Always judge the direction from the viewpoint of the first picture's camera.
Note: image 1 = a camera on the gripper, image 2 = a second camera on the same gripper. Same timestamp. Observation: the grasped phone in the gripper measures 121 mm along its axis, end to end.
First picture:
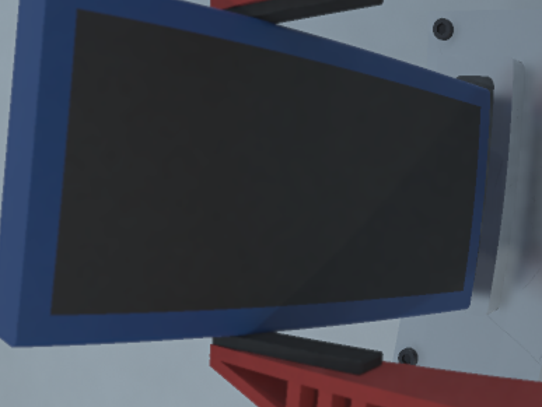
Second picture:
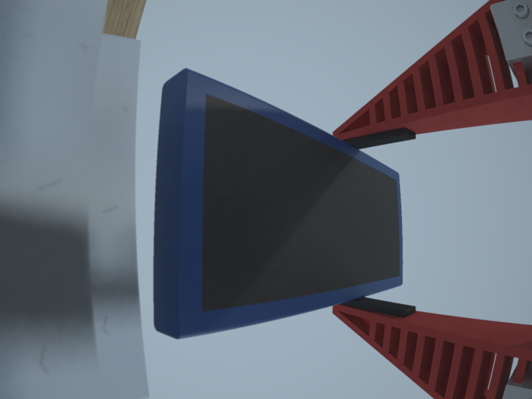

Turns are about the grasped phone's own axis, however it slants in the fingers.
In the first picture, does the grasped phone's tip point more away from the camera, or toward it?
away
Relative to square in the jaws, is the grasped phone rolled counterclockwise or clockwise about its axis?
clockwise
